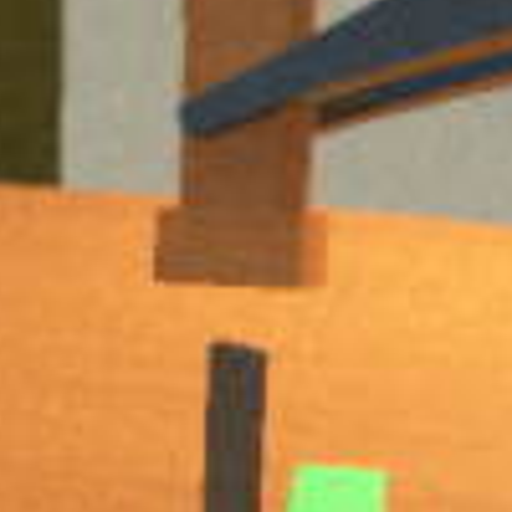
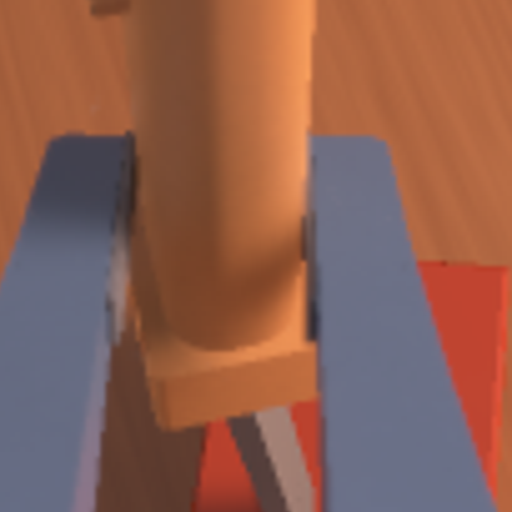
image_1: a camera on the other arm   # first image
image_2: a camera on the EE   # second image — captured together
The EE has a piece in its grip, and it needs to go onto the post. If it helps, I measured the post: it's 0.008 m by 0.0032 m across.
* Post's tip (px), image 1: (238, 343)
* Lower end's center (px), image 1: (241, 284)
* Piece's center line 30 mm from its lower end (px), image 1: (249, 62)
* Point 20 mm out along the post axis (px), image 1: (244, 198)
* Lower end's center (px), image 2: (221, 312)
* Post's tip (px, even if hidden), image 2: (235, 347)
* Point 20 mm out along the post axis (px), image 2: (202, 254)
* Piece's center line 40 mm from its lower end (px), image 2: (212, 31)
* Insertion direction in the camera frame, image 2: [0.10, 0.49, 0.87]
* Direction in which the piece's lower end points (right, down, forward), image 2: [-0.02, 0.56, 0.83]
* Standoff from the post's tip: 8.3 mm
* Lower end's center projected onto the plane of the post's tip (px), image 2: (234, 348)
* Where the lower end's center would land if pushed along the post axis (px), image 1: (238, 343)
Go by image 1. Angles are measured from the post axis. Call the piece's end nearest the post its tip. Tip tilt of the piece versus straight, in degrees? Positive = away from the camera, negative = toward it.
-8°
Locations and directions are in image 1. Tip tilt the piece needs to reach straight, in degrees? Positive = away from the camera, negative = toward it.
+8°
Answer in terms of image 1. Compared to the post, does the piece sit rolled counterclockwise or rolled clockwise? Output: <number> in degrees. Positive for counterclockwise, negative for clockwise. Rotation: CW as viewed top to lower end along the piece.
21
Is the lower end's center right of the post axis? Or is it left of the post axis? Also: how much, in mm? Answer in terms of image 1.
Right, 0.1 mm
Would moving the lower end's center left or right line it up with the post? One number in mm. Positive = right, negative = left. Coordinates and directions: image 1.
-0.1
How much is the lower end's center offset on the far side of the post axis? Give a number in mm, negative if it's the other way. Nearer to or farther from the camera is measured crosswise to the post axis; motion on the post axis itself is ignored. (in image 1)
-0.1
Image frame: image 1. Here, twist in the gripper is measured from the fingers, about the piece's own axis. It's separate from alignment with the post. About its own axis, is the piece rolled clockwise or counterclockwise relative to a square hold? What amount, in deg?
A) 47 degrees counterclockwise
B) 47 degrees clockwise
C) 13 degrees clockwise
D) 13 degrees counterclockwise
D
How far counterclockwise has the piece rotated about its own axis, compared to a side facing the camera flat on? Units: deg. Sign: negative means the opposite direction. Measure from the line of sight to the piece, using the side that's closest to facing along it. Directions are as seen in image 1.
-19
